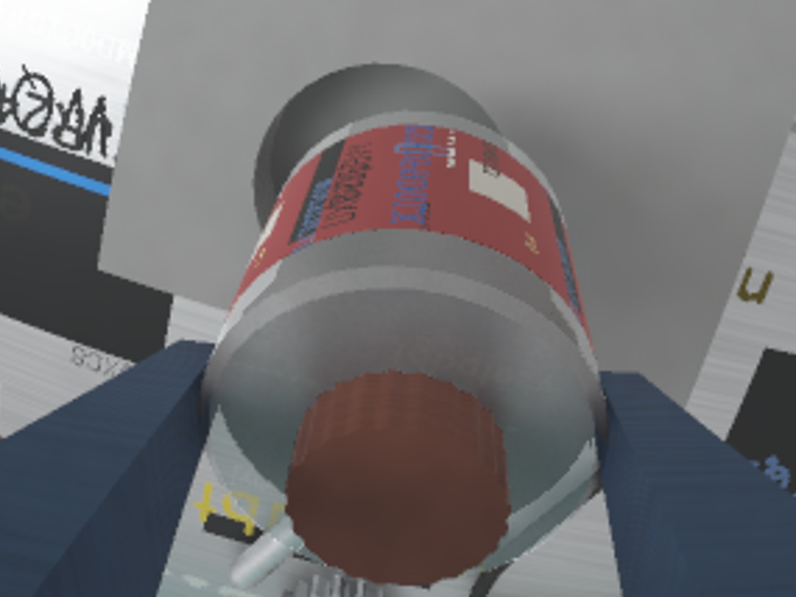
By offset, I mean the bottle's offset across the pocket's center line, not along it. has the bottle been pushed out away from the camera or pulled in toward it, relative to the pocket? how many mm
pushed out away from the camera, 1.4 mm

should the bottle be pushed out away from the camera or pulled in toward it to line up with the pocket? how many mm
pulled in toward the camera, 1.4 mm

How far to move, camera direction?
1.4 mm toward the camera.

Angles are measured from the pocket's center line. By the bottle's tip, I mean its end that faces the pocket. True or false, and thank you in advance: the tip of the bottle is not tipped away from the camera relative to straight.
True

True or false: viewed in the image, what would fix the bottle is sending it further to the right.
False

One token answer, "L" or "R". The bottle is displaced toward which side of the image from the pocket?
R
